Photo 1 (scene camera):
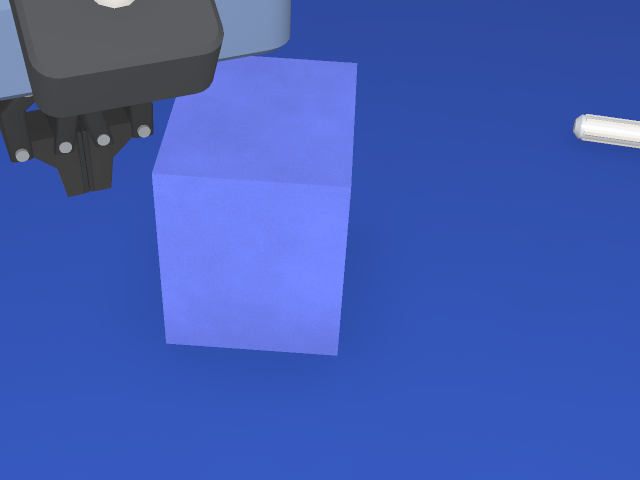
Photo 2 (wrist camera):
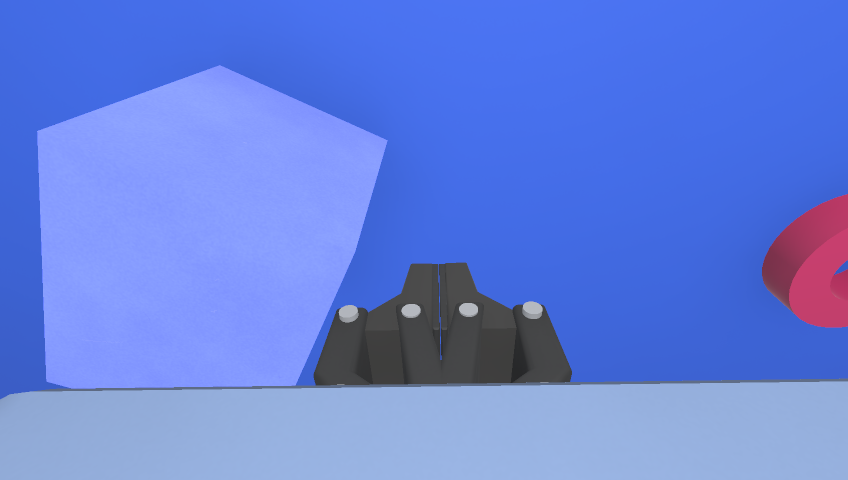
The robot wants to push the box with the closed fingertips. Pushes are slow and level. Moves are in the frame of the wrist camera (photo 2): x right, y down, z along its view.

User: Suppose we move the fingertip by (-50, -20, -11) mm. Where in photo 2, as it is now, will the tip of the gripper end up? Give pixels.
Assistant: (260, 221)

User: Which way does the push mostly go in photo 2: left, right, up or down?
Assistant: left

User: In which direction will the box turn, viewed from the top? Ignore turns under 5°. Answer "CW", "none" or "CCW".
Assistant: CCW
